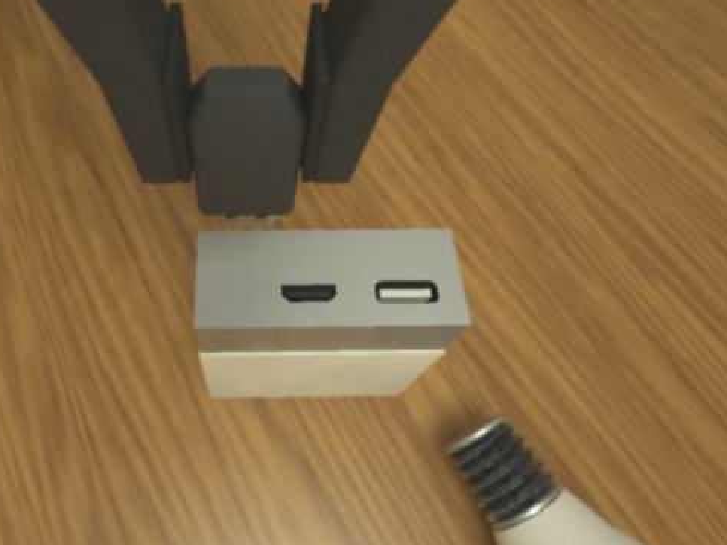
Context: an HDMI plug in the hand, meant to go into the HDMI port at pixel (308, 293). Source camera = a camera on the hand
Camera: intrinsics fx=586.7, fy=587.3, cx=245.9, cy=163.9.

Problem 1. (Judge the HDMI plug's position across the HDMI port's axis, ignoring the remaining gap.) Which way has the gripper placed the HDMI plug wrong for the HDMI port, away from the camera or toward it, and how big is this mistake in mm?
Away from the camera, 2 mm.
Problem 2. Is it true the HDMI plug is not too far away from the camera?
No
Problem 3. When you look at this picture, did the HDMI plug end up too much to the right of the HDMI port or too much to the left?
left
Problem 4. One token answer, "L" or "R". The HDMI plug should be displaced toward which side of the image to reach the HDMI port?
R
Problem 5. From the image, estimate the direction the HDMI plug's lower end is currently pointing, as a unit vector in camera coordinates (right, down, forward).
[0.00, 0.53, 0.85]
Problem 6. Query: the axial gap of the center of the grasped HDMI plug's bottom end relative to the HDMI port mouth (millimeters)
35
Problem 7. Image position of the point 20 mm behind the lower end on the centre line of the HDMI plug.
(246, 167)
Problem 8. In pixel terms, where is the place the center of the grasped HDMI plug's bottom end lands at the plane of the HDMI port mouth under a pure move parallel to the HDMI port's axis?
(245, 277)
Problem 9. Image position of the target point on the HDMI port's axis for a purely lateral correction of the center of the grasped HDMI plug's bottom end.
(324, 235)
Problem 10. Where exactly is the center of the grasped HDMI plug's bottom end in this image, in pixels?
(245, 216)
